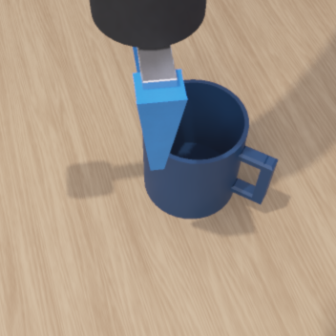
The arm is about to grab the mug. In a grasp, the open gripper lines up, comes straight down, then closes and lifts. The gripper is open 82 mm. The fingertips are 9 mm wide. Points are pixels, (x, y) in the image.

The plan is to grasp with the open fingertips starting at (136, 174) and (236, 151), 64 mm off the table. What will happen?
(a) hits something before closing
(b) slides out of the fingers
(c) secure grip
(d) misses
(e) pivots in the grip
a
